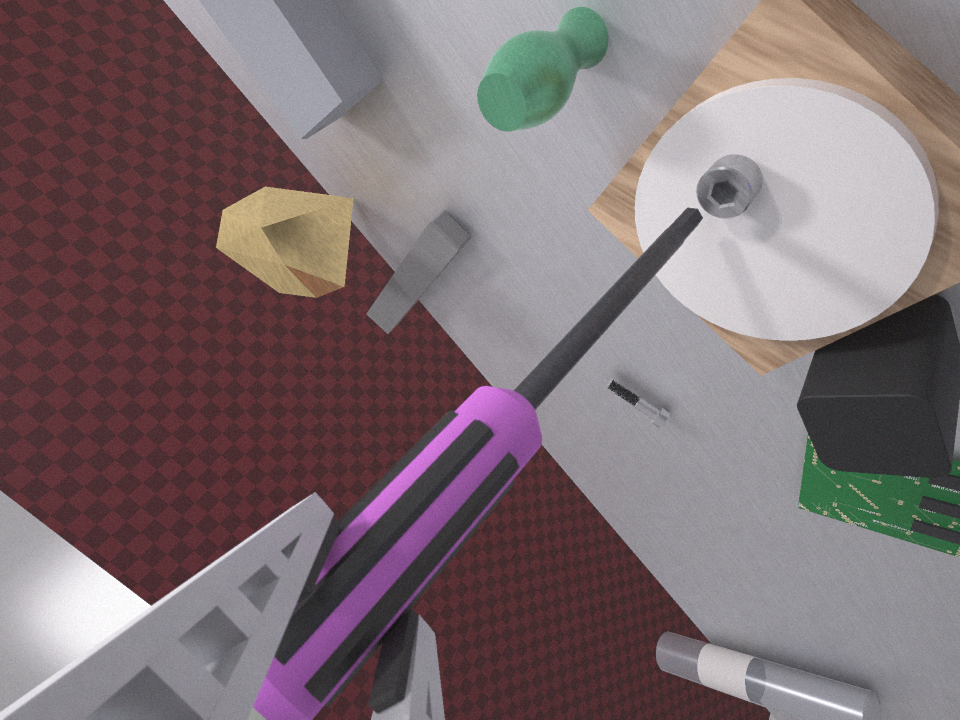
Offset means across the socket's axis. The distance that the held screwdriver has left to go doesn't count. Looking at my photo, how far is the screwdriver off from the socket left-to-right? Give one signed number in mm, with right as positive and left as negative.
-1.9 mm
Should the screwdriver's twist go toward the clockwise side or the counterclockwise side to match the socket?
counterclockwise
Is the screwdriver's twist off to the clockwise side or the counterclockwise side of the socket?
clockwise
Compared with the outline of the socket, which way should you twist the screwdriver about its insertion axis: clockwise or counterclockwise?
Twist it counterclockwise.
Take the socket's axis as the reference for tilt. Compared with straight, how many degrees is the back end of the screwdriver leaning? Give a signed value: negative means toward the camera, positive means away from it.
+2°
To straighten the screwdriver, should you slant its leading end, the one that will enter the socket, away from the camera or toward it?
away
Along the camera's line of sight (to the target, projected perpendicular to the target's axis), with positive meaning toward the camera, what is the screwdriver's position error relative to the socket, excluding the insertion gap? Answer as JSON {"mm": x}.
{"mm": -7.9}
